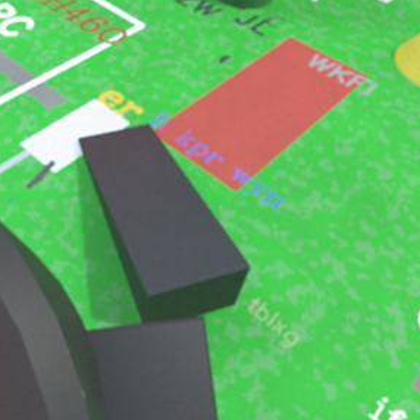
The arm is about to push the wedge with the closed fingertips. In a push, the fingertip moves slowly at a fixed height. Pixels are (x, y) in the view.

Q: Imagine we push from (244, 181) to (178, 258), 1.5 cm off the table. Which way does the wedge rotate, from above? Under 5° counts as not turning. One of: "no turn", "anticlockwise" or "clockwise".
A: clockwise
